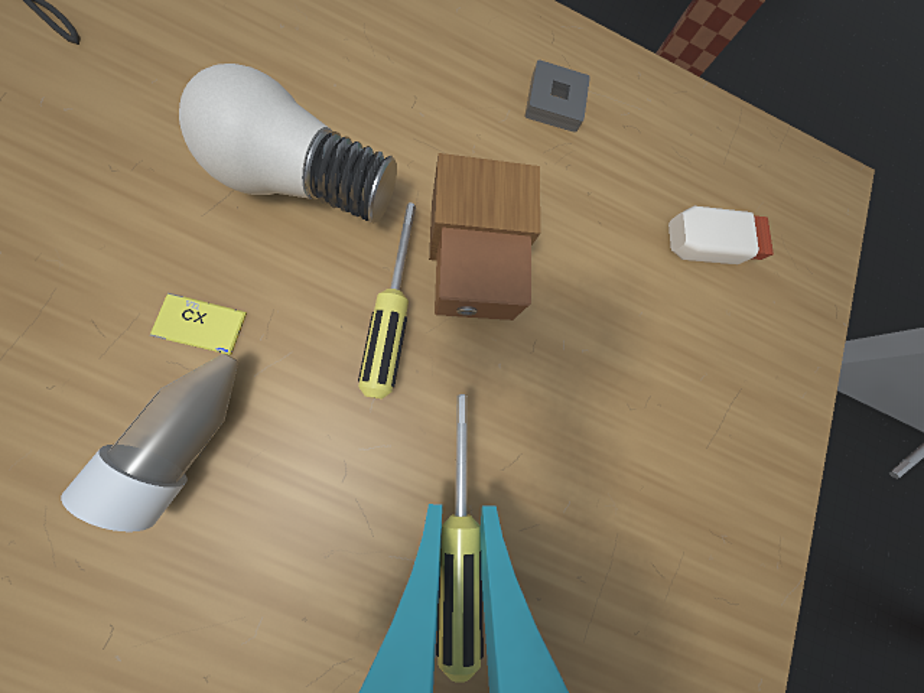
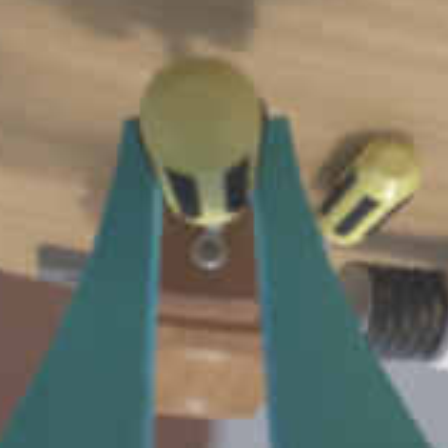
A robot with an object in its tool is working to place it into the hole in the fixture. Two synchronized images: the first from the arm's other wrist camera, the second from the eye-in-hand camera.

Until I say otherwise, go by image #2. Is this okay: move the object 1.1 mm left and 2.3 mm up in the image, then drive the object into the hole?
Not yet. Swing the object's back end 6 degrees up in the image, pivoting on its tip. Turn it 7 degrees clockwise, as seen from its back end. Then make that move, and guide it straight in.
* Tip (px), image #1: (462, 395)
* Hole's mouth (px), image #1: (466, 312)
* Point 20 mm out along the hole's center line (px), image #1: (465, 365)
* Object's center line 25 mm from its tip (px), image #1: (461, 469)
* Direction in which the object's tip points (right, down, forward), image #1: [0.01, -0.95, 0.30]
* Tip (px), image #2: (214, 224)
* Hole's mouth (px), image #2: (209, 249)
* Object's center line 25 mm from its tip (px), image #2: (211, 201)
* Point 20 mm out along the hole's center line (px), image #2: (208, 226)
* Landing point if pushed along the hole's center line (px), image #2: (214, 260)
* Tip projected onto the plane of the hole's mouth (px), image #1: (464, 310)
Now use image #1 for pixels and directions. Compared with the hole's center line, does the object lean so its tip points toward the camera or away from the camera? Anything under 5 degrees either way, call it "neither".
Away
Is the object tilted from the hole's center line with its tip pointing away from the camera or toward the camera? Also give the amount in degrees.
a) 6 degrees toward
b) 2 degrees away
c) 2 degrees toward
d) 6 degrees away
d
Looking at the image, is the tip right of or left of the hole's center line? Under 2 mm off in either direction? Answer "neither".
neither
